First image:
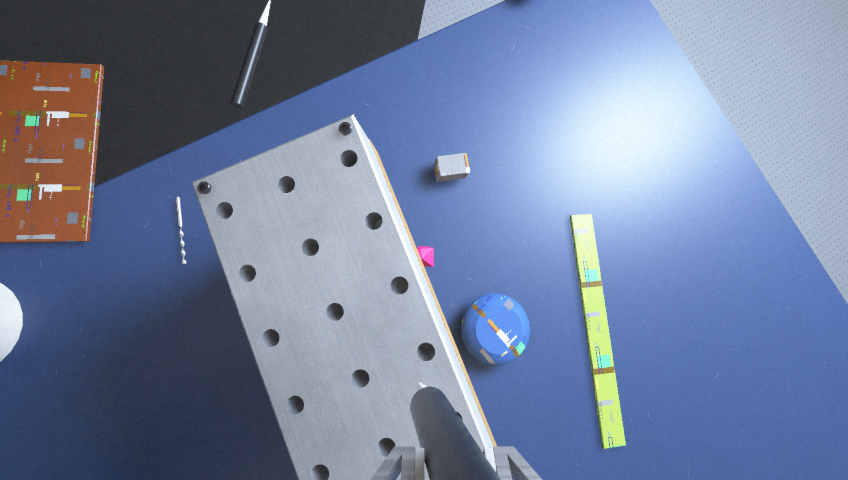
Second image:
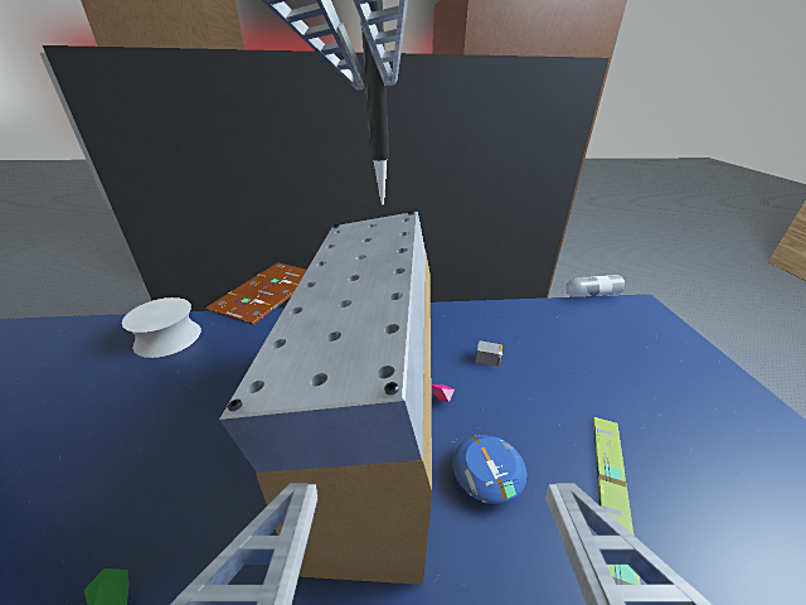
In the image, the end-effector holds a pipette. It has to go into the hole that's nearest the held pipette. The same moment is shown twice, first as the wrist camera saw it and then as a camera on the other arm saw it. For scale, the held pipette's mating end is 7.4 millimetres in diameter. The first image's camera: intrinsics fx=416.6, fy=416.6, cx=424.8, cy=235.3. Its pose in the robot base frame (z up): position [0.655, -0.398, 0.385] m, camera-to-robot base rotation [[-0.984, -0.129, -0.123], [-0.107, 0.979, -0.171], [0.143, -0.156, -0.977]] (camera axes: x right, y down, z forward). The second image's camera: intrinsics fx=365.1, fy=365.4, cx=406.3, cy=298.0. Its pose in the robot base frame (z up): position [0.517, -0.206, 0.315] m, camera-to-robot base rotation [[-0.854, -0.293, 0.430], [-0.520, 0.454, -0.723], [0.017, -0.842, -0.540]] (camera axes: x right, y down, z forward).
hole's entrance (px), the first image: [426, 351]
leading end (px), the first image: [419, 384]
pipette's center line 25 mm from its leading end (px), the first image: [428, 405]
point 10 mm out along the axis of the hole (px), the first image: [424, 356]
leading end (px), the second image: [382, 204]
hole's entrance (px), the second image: [399, 271]
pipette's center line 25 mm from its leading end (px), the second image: [380, 158]
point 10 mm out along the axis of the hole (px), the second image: [396, 257]
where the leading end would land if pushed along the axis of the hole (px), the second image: [398, 272]
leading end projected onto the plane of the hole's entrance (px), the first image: [426, 355]
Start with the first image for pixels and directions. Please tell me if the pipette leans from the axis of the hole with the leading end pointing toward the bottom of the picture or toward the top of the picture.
down
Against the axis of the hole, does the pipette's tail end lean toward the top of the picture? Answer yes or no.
yes
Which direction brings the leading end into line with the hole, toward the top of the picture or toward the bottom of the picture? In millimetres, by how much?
1.4 mm up
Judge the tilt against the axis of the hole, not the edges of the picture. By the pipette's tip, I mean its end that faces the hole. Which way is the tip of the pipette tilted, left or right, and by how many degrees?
Left, 10 degrees
